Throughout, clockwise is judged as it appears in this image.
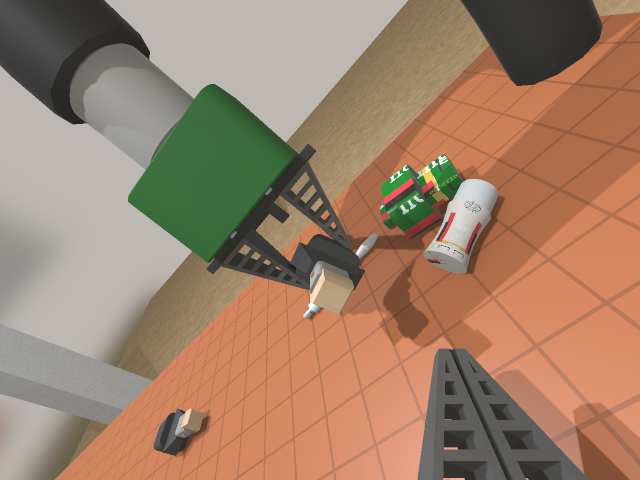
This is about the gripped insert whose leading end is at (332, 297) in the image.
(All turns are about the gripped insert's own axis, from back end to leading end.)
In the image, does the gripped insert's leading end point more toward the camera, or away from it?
toward
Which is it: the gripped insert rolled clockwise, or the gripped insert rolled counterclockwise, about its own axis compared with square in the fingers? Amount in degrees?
16 degrees counterclockwise
